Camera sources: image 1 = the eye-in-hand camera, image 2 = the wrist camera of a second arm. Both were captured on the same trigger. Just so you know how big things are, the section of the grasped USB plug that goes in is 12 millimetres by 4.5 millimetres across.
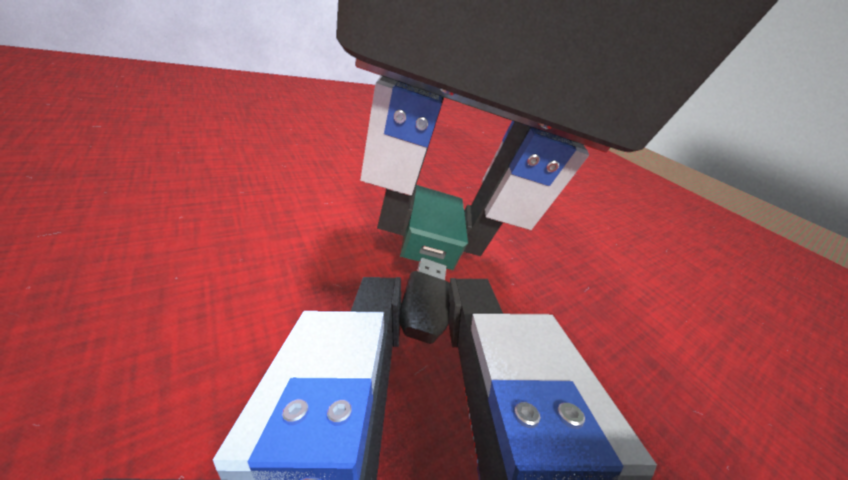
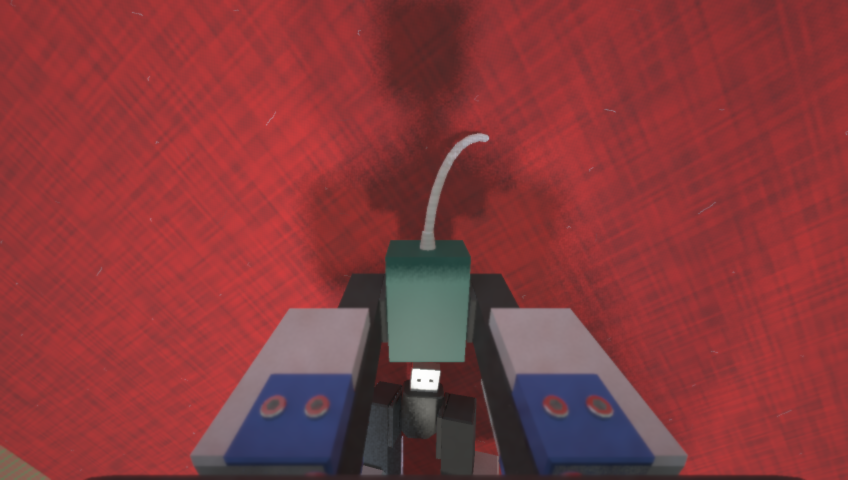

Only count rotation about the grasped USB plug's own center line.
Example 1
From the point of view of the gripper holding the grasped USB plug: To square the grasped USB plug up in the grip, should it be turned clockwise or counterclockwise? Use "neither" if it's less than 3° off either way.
Counterclockwise
